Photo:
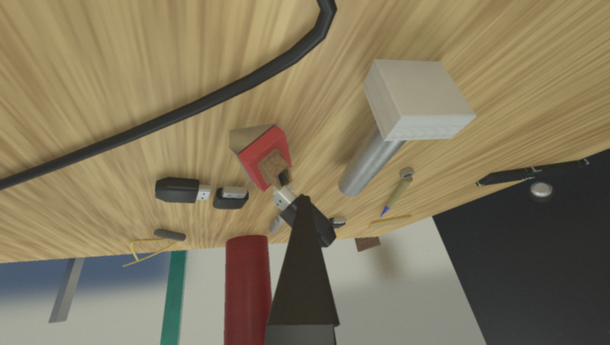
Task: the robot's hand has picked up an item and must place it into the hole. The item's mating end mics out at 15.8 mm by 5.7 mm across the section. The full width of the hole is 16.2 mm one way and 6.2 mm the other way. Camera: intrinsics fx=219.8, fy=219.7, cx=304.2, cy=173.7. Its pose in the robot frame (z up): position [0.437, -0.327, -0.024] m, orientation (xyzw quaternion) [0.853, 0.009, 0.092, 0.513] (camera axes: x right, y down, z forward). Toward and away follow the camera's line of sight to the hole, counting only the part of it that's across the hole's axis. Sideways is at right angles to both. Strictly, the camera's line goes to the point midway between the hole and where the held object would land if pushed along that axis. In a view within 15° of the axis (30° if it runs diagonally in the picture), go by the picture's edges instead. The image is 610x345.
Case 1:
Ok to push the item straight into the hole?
No. Swing the item's tail end 2 degrees up in the image and 19 degrees toward the camera, pivoting on its leading end. Turn it 7 degrees counterclockwise, as seen from its tail end. Move the item 7.0 mm up in the image and 11.3 mm away from the camera. Then push it straight in.
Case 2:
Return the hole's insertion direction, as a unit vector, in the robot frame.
[-0.59, -0.10, -0.80]
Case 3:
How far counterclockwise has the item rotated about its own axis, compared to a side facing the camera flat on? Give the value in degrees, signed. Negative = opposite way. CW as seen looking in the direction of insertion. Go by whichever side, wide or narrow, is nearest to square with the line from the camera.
-16
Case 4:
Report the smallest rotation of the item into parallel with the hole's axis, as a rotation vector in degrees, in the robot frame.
[-15, -4, 11]
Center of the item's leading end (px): (277, 192)
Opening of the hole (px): (284, 178)
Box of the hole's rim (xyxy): [277, 167, 290, 189]
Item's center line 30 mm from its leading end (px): (326, 241)
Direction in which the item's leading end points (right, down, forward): [-0.71, -0.71, 0.04]
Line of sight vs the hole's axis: 66 degrees
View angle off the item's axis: 86 degrees
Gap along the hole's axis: 7.3 mm
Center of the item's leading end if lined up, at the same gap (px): (294, 187)
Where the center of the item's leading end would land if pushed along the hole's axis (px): (267, 182)
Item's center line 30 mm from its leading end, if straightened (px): (329, 241)
